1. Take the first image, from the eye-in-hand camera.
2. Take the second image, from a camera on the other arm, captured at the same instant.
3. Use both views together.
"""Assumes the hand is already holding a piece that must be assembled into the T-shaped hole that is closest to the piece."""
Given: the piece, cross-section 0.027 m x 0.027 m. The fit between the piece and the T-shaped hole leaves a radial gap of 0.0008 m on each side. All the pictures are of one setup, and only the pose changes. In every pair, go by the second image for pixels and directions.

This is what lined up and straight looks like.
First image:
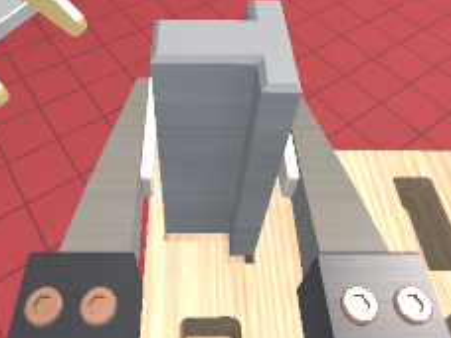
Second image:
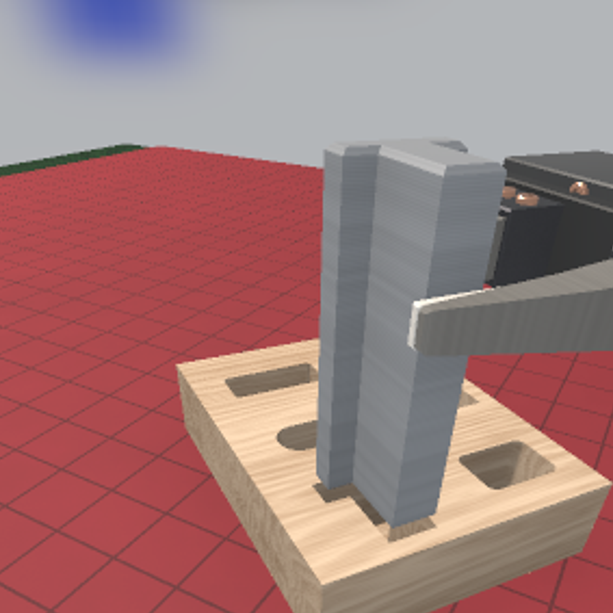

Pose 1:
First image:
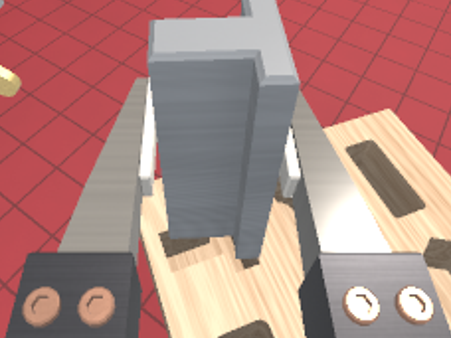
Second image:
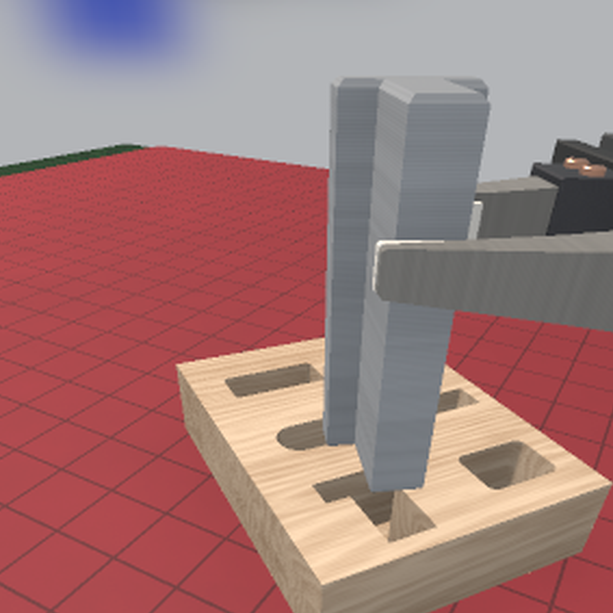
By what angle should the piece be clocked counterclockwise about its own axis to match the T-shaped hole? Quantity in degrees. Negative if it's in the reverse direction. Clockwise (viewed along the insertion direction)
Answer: 17.9
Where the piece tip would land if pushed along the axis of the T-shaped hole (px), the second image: [379, 496]

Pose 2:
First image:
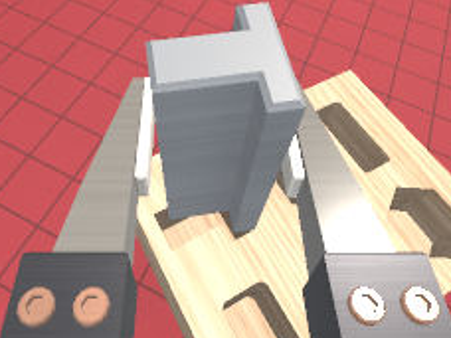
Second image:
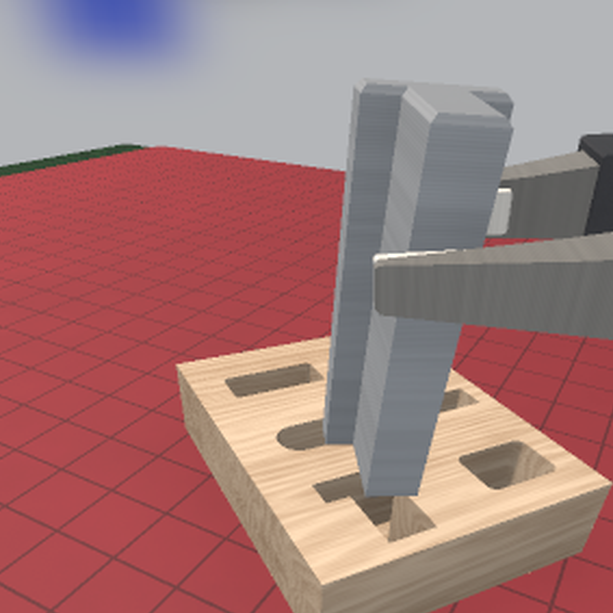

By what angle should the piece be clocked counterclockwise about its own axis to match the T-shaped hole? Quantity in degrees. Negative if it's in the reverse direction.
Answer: 20.0
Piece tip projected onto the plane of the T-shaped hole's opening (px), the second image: [376, 496]

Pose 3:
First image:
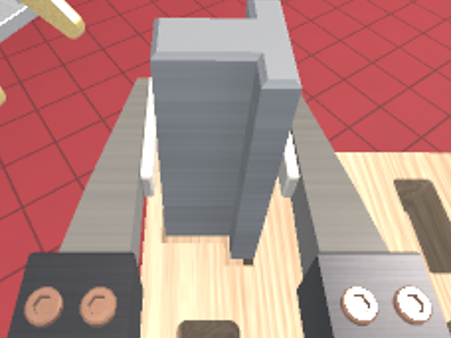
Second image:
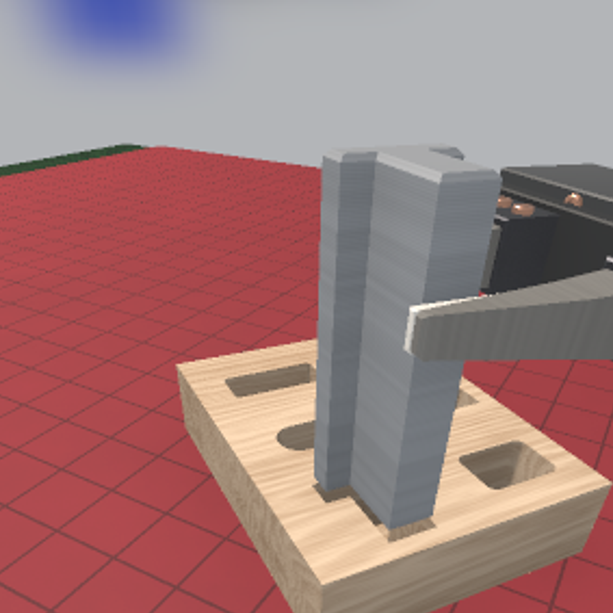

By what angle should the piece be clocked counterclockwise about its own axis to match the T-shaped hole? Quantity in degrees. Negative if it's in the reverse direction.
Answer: 0.0
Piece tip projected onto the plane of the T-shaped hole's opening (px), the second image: [381, 500]

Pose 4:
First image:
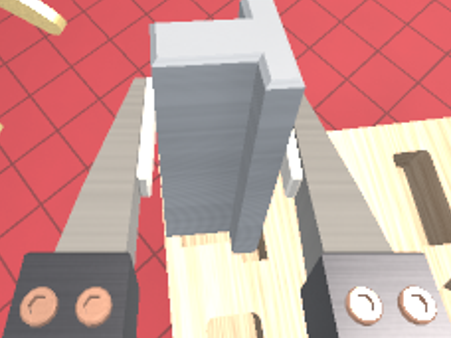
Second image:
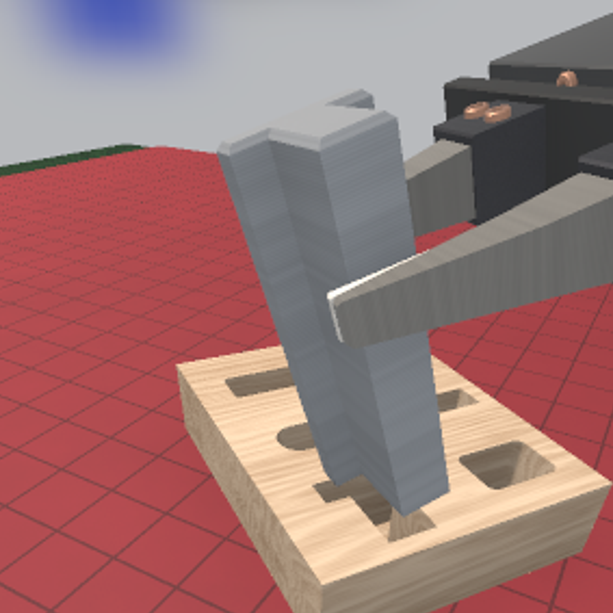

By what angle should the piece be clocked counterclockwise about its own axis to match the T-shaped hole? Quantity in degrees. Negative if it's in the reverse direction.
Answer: 1.1
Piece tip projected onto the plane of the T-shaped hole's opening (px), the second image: [392, 512]
